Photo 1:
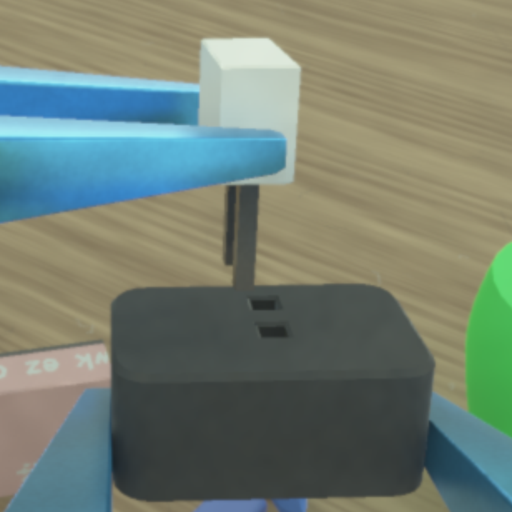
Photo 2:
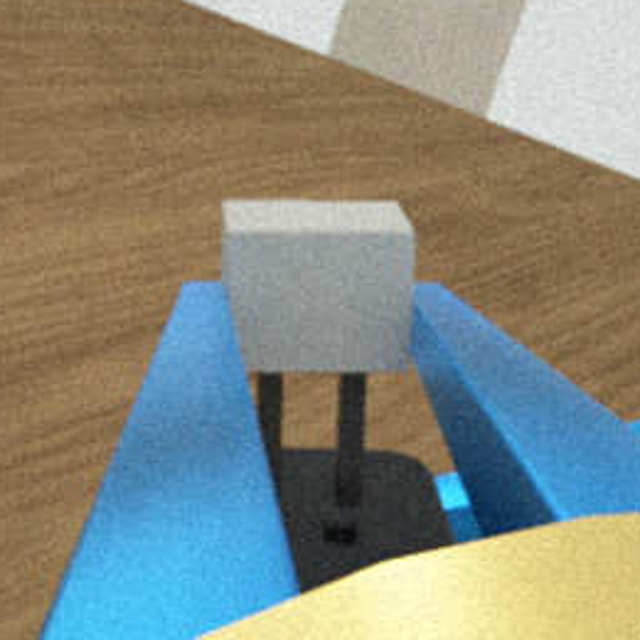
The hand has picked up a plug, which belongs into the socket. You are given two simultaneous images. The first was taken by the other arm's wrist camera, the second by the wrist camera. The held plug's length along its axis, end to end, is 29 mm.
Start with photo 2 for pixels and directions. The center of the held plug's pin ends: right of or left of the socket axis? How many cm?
Right, 0.04 cm

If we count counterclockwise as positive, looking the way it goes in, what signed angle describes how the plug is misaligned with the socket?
3°

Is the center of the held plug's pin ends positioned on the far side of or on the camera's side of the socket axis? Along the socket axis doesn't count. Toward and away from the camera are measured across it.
Camera's side

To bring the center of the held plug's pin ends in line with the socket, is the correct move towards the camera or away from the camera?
Away

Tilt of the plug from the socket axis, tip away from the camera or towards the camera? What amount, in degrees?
Towards, 1°
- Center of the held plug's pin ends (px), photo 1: (237, 274)
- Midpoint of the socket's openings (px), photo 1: (268, 315)
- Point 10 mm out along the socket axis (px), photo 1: (271, 246)
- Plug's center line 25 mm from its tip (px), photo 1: (246, 86)
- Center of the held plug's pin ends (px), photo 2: (307, 499)
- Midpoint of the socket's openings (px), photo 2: (302, 531)
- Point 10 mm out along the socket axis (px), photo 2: (305, 442)
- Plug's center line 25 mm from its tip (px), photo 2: (314, 258)
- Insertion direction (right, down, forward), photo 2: [0.00, 0.98, 0.22]
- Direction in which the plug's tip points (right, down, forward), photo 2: [0.00, 0.98, 0.20]
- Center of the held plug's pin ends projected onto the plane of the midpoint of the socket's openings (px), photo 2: (305, 554)
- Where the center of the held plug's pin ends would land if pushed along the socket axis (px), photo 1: (236, 316)

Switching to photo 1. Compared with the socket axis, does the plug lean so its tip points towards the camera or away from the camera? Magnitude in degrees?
0°
